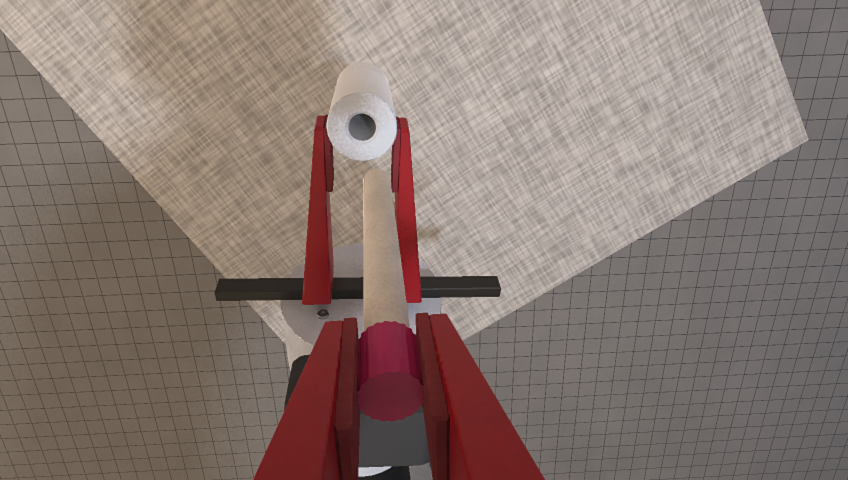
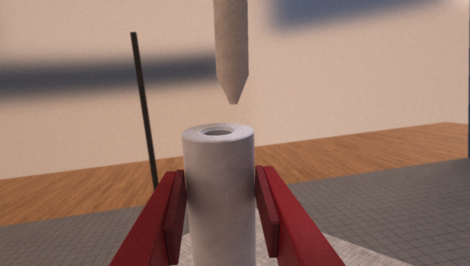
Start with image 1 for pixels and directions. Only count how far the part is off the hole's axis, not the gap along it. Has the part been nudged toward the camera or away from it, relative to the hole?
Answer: Away from it
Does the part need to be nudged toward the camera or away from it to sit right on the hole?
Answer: Toward it
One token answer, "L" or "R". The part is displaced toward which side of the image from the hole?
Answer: R
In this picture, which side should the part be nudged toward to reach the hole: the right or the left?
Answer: It should be nudged toward the left.
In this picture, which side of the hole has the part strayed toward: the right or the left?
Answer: It has strayed toward the right.
